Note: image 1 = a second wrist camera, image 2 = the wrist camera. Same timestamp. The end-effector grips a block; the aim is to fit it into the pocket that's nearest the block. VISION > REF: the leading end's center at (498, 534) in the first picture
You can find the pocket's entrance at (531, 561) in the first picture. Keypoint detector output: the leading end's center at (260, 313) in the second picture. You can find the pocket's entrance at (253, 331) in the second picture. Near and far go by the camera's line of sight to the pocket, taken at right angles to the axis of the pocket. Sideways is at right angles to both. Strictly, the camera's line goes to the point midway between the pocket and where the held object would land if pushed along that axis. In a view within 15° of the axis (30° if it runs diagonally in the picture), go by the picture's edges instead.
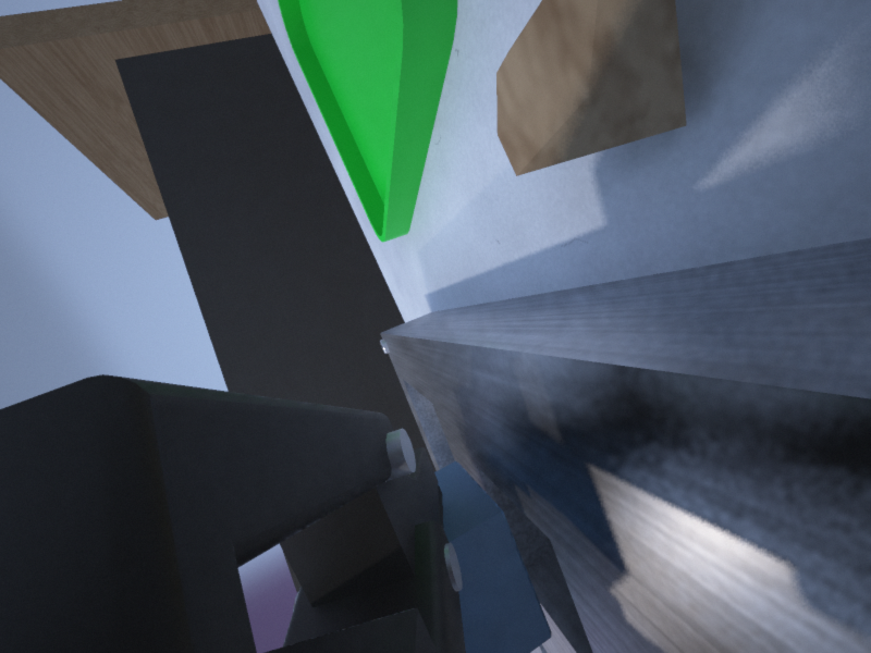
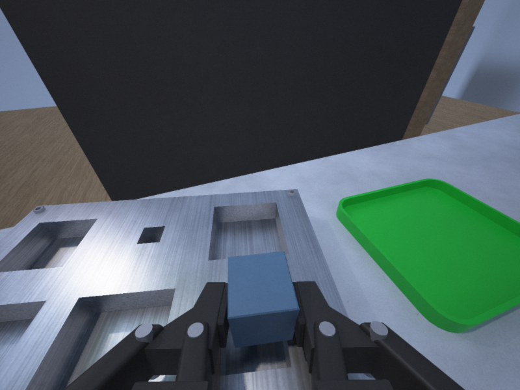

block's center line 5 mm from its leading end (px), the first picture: (475, 548)
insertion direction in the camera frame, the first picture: [0.89, -0.38, 0.25]
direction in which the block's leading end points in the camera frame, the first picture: [0.89, -0.38, 0.25]
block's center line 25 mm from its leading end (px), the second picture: (259, 283)
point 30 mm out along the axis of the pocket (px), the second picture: (251, 296)
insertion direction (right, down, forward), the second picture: [0.01, 0.79, 0.62]
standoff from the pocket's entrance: 2.6 mm
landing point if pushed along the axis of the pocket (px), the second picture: (260, 316)
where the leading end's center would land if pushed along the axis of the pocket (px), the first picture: (509, 527)

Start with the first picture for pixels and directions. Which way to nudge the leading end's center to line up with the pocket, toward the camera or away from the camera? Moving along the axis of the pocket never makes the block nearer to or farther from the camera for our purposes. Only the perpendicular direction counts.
toward

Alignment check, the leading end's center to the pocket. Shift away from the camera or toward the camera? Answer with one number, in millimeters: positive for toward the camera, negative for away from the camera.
+2.1

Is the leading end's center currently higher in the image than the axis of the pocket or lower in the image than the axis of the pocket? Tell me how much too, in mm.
higher, 6.1 mm

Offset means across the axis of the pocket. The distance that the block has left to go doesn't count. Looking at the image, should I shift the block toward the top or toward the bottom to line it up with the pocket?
Shift it toward the bottom of the image.

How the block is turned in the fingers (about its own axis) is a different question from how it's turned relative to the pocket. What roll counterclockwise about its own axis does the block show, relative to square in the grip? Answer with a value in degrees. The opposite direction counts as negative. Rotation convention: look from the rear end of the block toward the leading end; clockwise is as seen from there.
+7

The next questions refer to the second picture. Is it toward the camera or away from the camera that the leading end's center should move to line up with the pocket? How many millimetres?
toward, 5.6 mm

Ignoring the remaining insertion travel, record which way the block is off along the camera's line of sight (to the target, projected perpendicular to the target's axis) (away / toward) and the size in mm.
Away, 5.6 mm

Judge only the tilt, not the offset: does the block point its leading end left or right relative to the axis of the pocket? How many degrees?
0 deg
